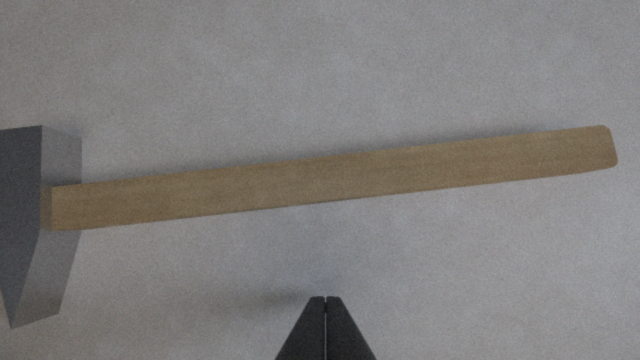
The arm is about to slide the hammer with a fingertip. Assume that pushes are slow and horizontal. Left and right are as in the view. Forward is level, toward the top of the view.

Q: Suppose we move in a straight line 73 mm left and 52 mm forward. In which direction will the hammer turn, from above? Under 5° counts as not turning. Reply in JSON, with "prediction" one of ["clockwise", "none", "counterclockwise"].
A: {"prediction": "counterclockwise"}

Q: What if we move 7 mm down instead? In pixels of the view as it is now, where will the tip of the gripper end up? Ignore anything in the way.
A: (325, 296)

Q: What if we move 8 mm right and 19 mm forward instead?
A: (342, 256)

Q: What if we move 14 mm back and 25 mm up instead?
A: (325, 355)
